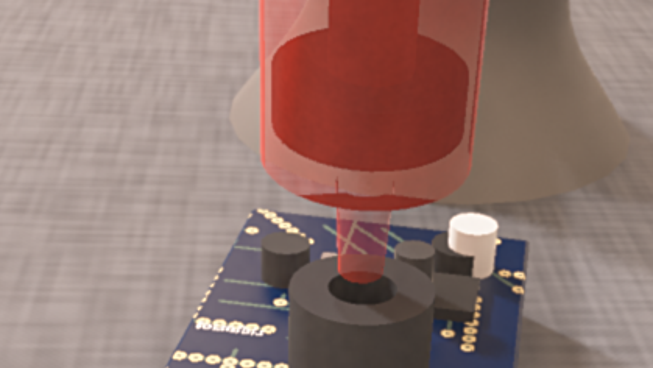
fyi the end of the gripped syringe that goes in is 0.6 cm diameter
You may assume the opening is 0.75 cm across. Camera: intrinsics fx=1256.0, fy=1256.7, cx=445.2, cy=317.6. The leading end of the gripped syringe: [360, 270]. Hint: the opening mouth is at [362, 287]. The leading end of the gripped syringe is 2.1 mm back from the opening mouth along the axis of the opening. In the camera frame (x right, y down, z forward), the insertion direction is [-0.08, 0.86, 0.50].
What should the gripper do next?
Swing the gripped syringe's top 6° farther from the camera, pivoting on its tip. Then slide it straight in.
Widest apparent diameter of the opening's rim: 70 px
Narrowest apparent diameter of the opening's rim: 34 px
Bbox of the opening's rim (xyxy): [327, 271, 397, 305]
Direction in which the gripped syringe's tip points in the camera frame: [-0.08, 0.80, 0.60]
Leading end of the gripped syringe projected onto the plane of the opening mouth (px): [359, 287]
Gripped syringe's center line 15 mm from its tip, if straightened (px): [367, 138]
